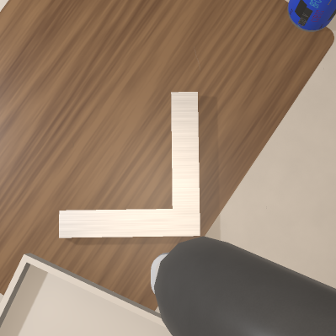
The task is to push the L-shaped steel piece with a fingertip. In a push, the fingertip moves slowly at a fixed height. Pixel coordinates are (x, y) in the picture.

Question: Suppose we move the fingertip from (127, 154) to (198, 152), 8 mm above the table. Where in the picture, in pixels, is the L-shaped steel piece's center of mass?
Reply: (155, 189)

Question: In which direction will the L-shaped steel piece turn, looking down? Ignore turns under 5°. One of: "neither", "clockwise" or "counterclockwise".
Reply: clockwise
